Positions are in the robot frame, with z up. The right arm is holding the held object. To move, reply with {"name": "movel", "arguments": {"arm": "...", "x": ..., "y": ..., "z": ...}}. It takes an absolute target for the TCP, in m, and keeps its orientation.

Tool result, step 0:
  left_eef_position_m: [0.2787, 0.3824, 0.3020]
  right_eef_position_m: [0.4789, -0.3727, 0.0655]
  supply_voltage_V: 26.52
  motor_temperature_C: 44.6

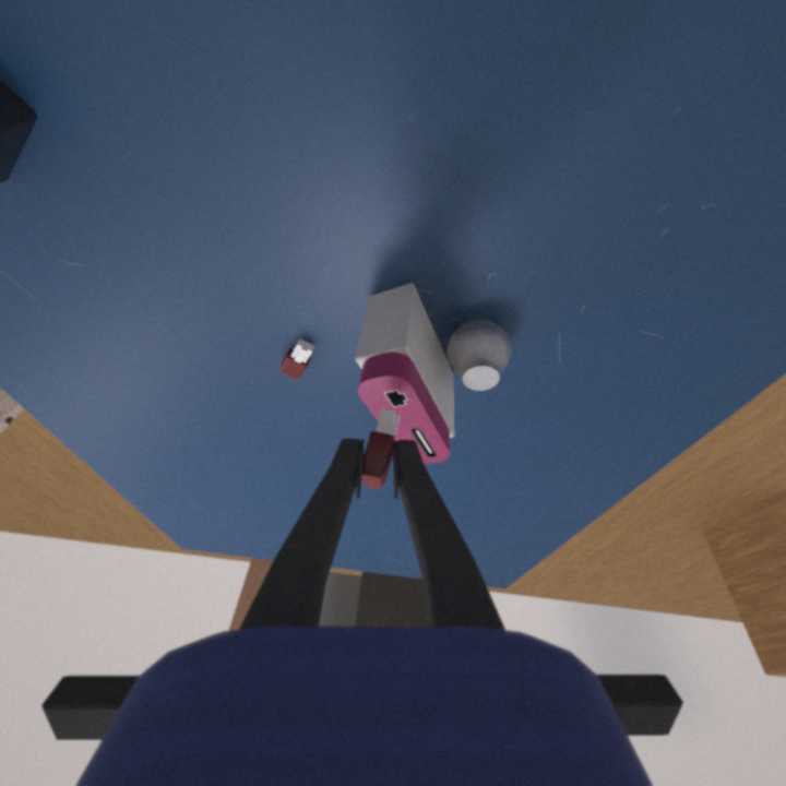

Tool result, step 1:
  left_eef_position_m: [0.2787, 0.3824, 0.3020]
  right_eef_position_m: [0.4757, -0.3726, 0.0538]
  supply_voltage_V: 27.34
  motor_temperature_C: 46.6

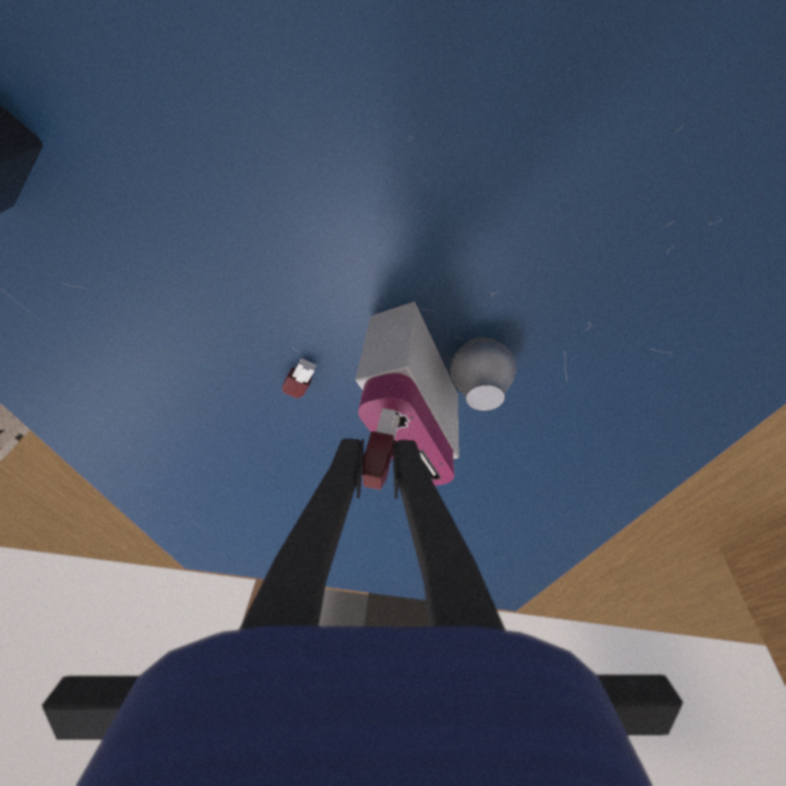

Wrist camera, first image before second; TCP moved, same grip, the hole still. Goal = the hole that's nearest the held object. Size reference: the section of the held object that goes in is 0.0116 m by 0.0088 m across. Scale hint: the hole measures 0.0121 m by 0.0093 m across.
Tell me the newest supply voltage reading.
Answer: 27.34 V

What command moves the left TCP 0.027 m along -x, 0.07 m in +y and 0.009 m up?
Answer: {"name": "movel", "arguments": {"arm": "left", "x": 0.2517, "y": 0.4524, "z": 0.3110}}
